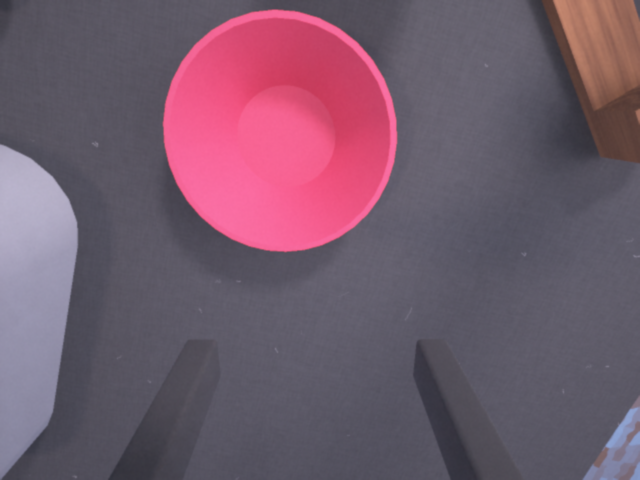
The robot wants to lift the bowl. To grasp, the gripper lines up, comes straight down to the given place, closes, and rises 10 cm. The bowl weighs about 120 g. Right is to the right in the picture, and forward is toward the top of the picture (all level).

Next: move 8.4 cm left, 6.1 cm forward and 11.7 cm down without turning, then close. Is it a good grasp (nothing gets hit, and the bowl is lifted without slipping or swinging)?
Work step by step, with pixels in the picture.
Open fingertips: (112, 138) and (223, 139)
Their height above the table: 5.5 cm
Way in: clear.
Between the pads: nothing. They close 0.9 cm short of it.
Answer: No.
